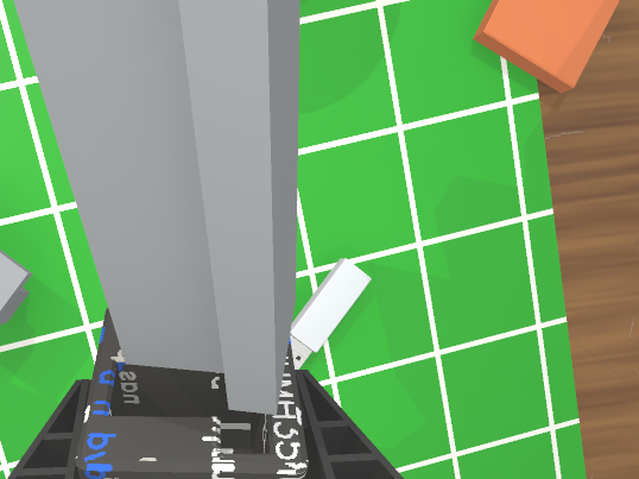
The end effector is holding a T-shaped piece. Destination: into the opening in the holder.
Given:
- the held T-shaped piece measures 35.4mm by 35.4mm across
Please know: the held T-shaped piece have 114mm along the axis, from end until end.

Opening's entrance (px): (188, 385)
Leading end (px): (208, 345)
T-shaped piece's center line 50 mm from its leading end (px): (177, 128)
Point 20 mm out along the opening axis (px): (185, 323)
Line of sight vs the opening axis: 41°
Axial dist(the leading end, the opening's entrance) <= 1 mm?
No
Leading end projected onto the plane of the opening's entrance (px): (208, 375)
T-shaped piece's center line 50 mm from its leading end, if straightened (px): (209, 126)
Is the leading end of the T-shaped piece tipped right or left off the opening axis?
Right
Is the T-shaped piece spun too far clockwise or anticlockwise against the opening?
clockwise
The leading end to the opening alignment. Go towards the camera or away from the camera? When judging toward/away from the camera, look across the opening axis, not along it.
Towards
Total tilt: 6°
